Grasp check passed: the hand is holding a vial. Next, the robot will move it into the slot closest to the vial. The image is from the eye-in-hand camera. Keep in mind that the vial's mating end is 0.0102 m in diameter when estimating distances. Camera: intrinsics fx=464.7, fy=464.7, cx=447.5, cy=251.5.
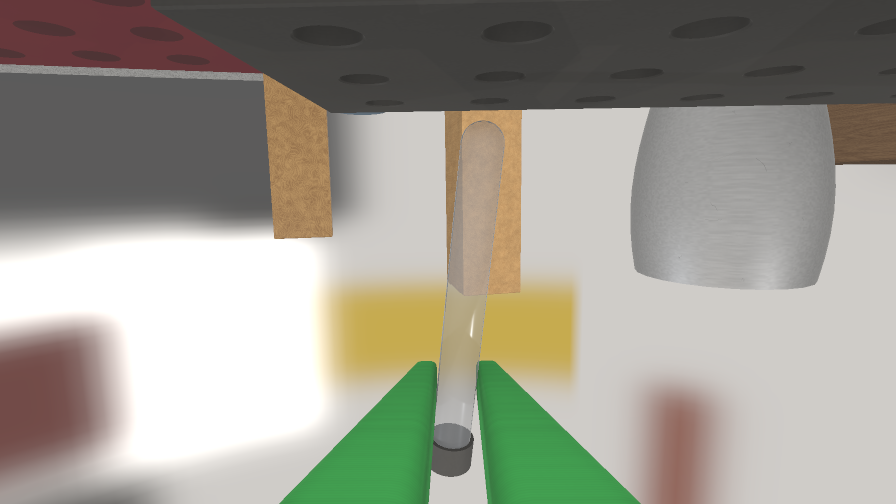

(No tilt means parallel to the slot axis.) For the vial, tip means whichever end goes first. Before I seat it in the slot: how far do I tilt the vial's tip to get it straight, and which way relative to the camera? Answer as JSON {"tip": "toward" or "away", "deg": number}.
{"tip": "away", "deg": 5}
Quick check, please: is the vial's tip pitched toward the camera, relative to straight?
Yes
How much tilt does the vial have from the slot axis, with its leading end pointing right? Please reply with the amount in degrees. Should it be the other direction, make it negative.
7
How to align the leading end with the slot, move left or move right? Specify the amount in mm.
right, 3 mm
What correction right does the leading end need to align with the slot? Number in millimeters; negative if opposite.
3
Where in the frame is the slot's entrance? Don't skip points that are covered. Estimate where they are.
[499, 77]
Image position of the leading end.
[485, 120]
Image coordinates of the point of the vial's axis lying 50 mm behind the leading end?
[463, 326]
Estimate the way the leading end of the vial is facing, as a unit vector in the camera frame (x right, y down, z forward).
[0.09, -0.97, -0.23]
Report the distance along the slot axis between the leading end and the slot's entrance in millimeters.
9 mm
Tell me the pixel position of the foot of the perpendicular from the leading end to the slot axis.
[499, 120]
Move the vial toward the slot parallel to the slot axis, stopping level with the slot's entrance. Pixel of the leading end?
[484, 77]
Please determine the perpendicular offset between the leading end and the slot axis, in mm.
3 mm
